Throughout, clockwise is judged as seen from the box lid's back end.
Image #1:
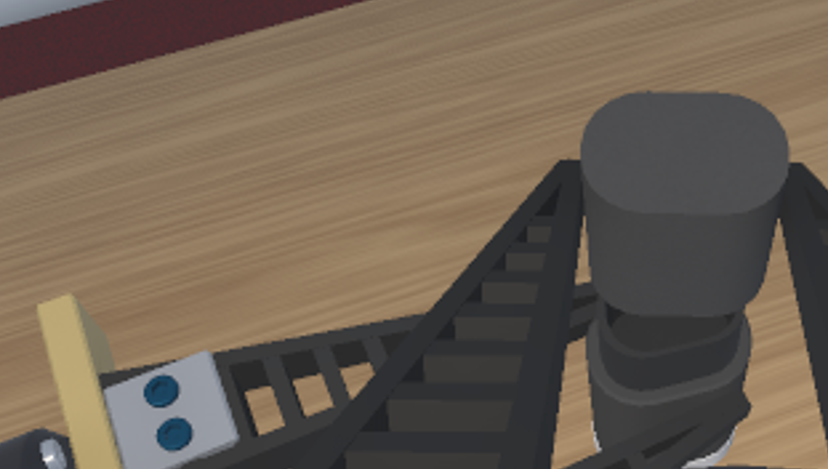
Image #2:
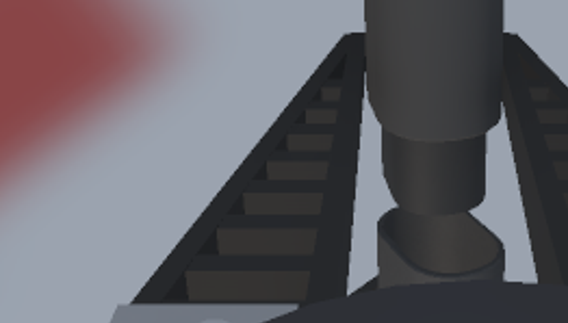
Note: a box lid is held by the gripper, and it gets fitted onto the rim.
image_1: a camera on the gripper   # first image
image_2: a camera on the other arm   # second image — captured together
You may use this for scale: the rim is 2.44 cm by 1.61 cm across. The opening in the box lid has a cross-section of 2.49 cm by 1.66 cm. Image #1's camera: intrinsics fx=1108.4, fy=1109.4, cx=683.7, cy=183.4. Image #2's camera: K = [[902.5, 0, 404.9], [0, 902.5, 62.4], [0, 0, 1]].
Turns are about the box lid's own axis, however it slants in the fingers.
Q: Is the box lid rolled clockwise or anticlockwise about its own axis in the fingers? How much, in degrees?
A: 0 degrees
